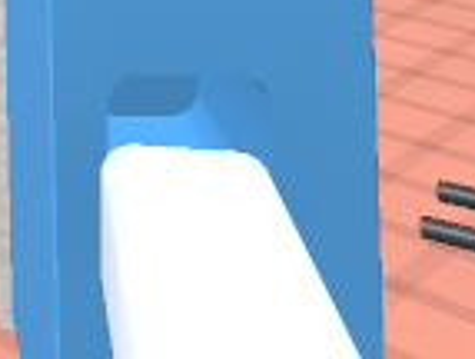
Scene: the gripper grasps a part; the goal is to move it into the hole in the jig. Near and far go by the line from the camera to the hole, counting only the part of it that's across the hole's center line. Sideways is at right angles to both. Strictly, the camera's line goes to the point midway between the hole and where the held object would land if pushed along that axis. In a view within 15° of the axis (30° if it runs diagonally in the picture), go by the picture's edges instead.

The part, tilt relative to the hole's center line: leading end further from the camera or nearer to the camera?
Further

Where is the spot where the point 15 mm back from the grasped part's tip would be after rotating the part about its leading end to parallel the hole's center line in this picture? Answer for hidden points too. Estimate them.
(216, 294)

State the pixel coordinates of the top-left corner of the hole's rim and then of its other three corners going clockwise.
(106, 73), (271, 74), (275, 239), (110, 237)

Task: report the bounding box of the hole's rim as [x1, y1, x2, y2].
[106, 73, 275, 239]

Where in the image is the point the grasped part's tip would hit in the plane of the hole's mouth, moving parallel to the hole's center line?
(175, 211)

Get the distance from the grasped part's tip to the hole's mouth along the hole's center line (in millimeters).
6.3

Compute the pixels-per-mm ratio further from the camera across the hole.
7.4

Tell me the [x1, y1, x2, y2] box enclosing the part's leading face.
[100, 142, 275, 328]

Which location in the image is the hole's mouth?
(190, 156)

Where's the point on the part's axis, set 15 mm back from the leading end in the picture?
(203, 287)

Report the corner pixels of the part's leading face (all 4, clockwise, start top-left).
(100, 142), (272, 154), (275, 328), (102, 313)

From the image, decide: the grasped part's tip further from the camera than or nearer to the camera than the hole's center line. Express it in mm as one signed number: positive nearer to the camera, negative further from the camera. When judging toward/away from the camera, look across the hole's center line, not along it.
-5.9

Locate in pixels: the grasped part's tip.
(186, 234)
